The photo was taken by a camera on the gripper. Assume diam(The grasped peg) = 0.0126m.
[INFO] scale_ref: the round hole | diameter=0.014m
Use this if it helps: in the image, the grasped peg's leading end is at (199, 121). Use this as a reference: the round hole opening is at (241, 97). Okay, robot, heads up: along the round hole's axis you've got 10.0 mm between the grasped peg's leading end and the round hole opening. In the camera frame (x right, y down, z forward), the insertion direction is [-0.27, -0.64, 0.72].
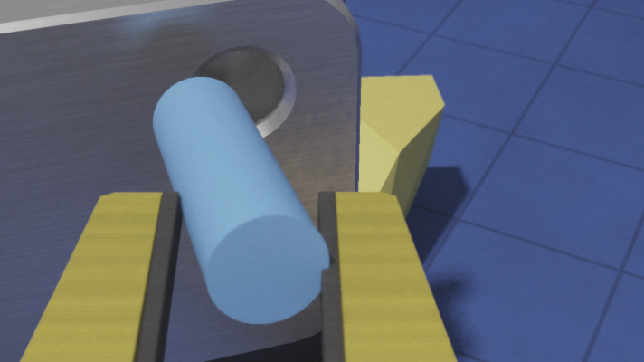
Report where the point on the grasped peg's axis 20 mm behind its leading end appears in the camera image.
(228, 184)
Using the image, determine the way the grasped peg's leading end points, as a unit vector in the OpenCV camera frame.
[-0.28, -0.48, 0.83]
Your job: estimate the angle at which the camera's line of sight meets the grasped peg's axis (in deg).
24
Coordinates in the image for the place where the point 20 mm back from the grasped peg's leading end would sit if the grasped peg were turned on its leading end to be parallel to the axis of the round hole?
(229, 213)
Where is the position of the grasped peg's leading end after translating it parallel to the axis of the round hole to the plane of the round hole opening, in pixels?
(186, 82)
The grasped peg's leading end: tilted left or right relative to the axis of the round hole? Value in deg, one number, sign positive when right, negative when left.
-3
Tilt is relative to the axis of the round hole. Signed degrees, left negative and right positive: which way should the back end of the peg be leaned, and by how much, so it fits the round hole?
-3°
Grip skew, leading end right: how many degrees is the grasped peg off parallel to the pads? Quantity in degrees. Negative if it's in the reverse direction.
-15
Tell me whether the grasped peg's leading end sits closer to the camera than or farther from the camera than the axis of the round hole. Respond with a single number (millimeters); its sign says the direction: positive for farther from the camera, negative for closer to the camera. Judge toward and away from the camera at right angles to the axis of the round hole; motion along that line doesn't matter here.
-5
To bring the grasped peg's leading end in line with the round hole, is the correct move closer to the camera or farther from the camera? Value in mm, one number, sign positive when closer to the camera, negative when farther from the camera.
-5
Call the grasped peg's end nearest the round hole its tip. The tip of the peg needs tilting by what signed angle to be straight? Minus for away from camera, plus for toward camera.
+11°
